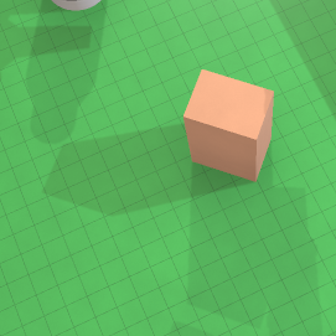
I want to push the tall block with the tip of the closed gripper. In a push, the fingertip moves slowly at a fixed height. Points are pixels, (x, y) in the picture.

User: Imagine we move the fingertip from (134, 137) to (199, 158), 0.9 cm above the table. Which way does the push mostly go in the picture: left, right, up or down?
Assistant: right

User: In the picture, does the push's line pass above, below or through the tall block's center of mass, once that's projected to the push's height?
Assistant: Below it

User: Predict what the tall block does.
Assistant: It slides, and turns counterclockwise by about 15° (seen from above).
